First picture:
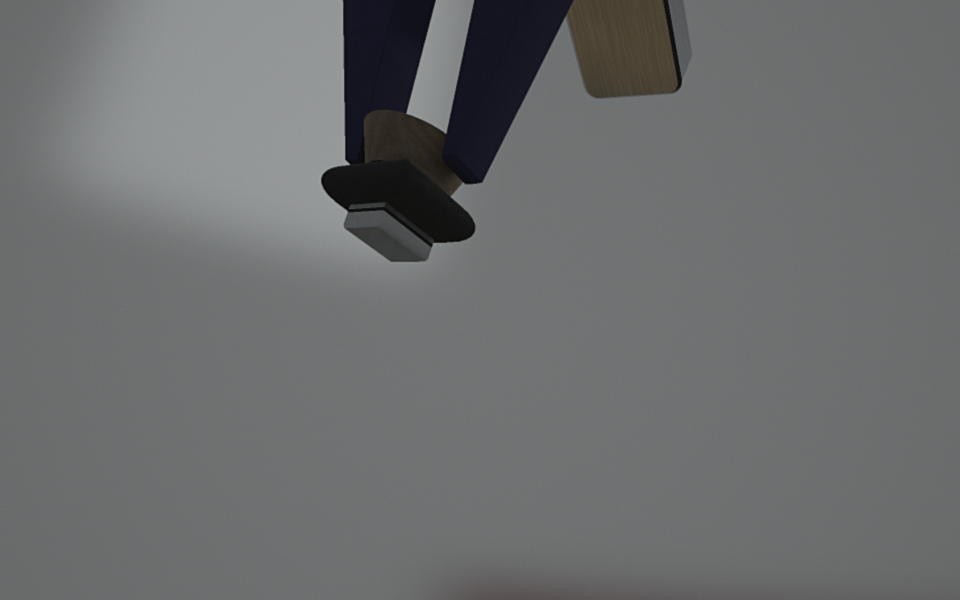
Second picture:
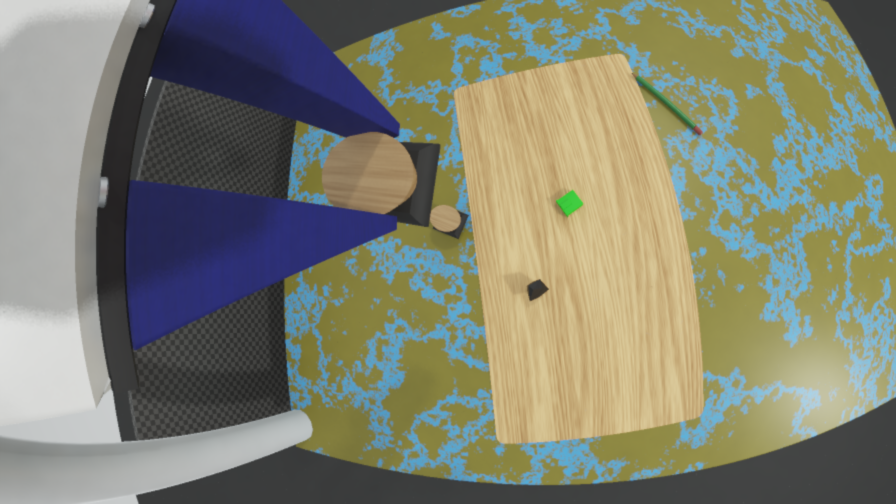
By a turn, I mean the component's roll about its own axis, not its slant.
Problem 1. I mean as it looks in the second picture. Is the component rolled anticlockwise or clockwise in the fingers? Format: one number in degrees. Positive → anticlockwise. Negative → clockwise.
-10

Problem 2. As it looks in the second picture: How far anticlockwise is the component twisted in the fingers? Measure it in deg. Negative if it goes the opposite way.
-10

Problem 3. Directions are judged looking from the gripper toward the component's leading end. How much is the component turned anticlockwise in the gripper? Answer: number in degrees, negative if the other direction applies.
-10
